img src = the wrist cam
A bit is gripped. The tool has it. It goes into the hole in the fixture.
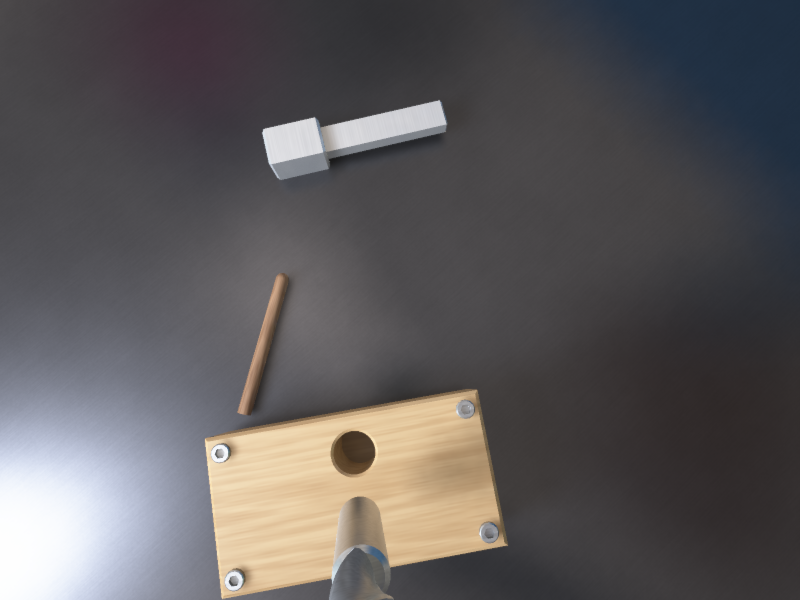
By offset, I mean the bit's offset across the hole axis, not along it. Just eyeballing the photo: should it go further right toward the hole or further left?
It should go further left.

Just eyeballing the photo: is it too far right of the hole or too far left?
It's too far right.

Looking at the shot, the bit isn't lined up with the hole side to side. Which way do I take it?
Left

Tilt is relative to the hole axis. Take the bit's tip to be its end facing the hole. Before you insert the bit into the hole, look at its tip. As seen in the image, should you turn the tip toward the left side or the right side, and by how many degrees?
The right side, 5.0 degrees

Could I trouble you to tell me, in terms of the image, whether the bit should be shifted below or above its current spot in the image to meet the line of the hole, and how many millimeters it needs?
Above, 15 mm
